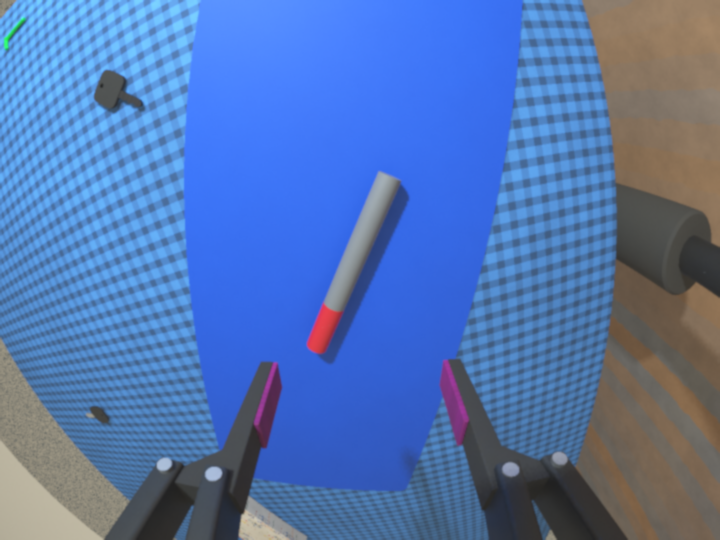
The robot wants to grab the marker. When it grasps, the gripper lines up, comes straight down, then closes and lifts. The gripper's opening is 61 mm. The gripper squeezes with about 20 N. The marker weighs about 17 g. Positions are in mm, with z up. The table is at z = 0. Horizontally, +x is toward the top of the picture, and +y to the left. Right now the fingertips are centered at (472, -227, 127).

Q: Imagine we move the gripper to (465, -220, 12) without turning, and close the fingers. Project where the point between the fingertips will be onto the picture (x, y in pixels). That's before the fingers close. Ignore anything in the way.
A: (348, 272)

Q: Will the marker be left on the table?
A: Yes.
